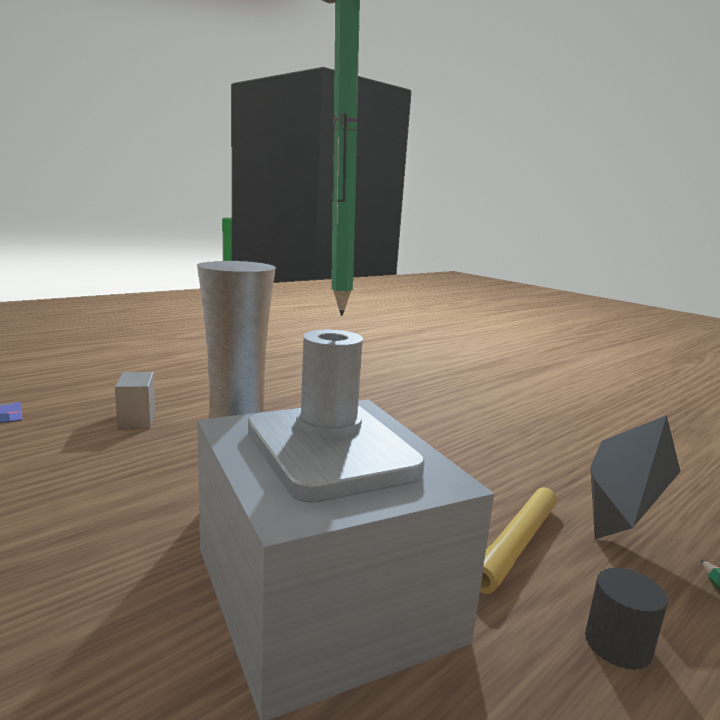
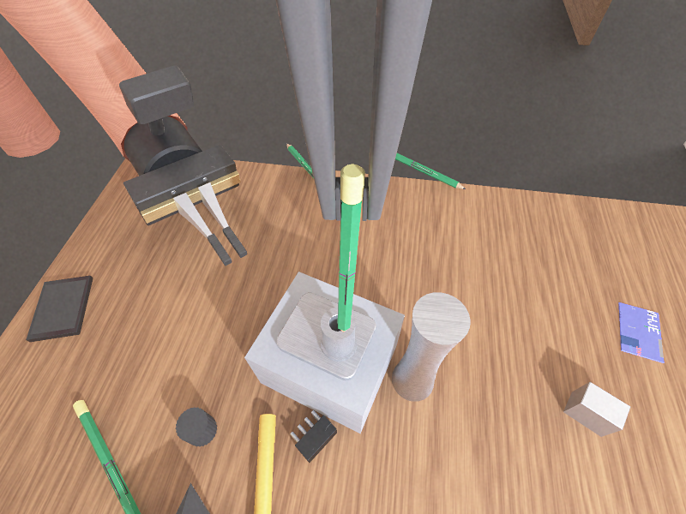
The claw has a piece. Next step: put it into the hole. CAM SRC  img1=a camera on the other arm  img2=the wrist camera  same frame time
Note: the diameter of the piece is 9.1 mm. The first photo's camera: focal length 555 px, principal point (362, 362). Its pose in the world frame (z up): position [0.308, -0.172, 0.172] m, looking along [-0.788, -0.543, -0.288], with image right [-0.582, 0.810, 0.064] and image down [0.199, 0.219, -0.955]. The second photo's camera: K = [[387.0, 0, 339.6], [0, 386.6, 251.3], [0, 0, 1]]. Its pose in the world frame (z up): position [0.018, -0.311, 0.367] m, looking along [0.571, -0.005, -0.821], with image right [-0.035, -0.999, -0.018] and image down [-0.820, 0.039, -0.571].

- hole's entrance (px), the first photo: (333, 336)
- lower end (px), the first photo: (341, 315)
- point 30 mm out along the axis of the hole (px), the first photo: (336, 263)
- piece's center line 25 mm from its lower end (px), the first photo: (342, 256)
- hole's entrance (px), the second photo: (337, 323)
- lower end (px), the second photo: (343, 331)
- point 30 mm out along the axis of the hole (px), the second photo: (336, 303)
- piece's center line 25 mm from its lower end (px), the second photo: (344, 315)
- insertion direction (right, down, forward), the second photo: [0.02, 0.57, 0.82]
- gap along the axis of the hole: 6.9 mm
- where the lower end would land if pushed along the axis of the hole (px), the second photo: (343, 335)
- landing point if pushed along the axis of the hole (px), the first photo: (340, 331)

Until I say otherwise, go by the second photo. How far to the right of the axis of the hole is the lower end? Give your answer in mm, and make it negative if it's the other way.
3.5

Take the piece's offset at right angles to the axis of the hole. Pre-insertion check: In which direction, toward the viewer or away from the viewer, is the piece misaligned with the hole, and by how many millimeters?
Toward the viewer, 9.8 mm

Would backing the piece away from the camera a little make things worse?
No

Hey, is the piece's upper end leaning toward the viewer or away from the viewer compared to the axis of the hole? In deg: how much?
1° away
